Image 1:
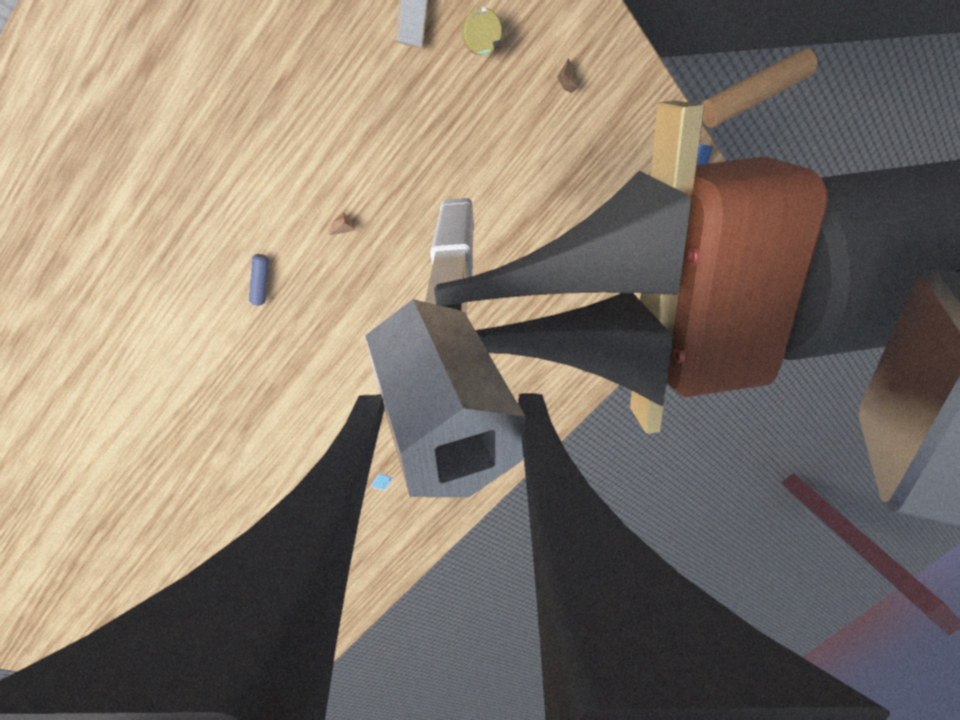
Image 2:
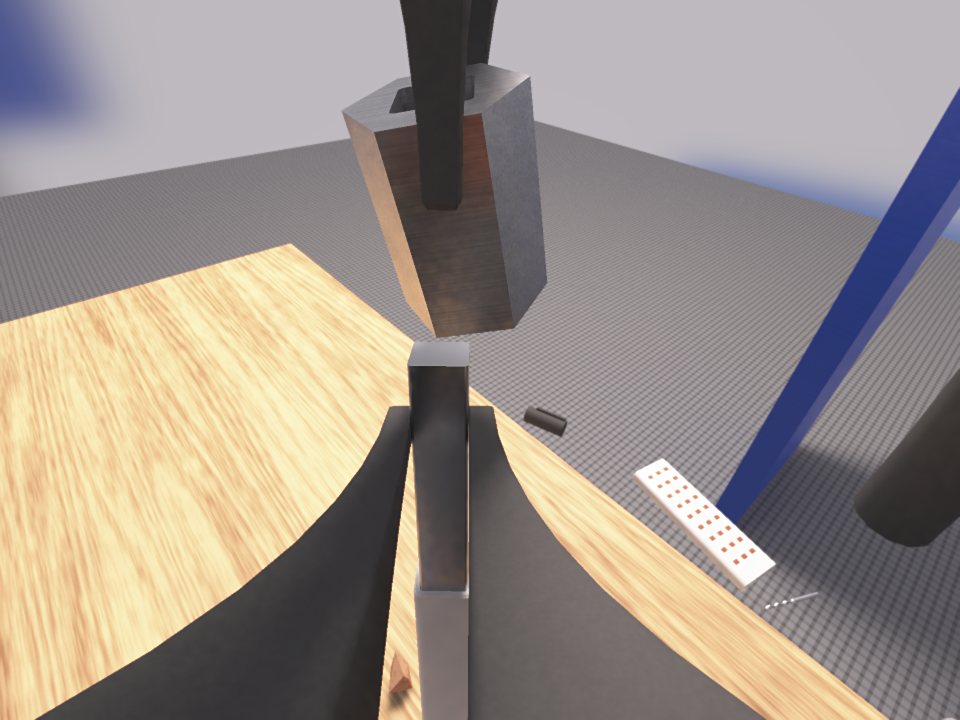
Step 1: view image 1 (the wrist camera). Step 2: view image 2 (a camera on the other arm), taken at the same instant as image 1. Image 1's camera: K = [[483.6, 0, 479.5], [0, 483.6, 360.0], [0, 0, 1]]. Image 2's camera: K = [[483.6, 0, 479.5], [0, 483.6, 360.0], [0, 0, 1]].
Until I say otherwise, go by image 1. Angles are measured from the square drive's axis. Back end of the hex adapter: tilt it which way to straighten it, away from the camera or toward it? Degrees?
Toward the camera, 5°
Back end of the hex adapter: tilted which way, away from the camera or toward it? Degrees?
Away from the camera, 5°
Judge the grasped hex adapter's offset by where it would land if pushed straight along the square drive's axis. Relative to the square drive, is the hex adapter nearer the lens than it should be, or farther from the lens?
Nearer
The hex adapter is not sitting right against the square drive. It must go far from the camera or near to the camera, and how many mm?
Far from the camera, by 6 mm.
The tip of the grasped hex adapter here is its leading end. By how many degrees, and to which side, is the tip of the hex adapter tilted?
21° to the left
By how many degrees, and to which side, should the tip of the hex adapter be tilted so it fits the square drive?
21° to the right
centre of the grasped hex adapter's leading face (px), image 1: x=419, y=345
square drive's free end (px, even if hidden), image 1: x=442, y=345
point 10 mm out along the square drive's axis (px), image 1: x=440, y=363
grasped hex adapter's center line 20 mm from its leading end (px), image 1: x=440, y=395
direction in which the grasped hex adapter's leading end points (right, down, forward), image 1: [-0.34, -0.62, 0.70]
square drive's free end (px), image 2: x=439, y=353
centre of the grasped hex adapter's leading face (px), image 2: x=475, y=293
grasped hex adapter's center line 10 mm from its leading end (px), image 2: x=467, y=253
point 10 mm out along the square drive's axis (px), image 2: x=438, y=309
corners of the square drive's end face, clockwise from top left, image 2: x=414, y=341, x=469, y=342, x=468, y=366, x=406, y=365
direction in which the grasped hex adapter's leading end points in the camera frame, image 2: [0.16, 0.71, 0.69]
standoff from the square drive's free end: 12 mm
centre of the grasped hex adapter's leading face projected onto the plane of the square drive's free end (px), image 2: x=475, y=345
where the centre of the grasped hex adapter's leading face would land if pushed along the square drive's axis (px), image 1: x=423, y=324
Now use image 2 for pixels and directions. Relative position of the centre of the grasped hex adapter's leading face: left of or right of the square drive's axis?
right
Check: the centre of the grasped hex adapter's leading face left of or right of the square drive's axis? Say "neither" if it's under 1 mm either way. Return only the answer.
right
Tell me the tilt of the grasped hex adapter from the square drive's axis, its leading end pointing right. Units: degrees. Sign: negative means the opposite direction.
11
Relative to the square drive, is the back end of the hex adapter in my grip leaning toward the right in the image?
No
